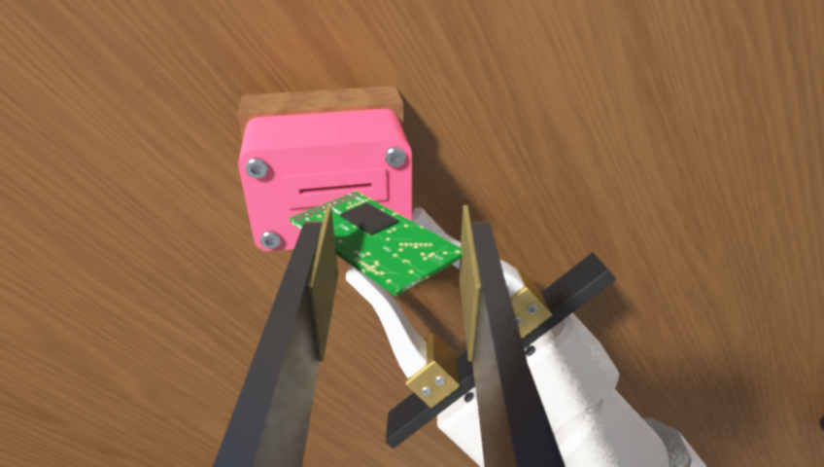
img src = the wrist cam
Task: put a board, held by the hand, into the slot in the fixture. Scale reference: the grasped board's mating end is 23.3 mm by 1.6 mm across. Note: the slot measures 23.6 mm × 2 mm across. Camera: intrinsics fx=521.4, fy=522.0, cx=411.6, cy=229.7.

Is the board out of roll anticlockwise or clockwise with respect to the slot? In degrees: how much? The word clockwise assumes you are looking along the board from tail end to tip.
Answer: 0°
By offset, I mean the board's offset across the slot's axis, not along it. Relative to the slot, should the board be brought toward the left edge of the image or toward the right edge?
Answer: It should be brought toward the right edge.
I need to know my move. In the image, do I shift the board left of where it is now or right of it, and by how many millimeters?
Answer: Right of it, 4.3 mm
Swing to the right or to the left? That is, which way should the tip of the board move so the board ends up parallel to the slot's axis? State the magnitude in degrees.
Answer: 32° right
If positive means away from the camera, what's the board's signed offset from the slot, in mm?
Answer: -4.8 mm
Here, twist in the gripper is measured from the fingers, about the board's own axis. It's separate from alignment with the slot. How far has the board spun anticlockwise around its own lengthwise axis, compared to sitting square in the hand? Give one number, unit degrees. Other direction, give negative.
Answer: +2
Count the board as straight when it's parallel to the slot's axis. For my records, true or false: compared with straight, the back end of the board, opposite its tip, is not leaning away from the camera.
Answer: True
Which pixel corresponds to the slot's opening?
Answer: [336, 189]
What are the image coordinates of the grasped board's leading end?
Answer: [323, 205]
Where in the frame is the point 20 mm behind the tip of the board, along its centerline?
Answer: [365, 231]
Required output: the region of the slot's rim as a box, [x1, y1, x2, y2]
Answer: [299, 183, 372, 194]
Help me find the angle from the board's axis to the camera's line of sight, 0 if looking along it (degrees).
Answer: 40
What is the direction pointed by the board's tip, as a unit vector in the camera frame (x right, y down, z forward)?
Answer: [-0.67, -0.37, 0.64]
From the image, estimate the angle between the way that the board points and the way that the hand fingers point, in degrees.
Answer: 42
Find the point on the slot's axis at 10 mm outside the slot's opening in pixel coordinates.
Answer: [338, 204]
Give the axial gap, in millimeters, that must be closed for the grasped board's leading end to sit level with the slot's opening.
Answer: 17.8 mm
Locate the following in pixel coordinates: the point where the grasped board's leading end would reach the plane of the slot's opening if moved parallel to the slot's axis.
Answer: [321, 177]
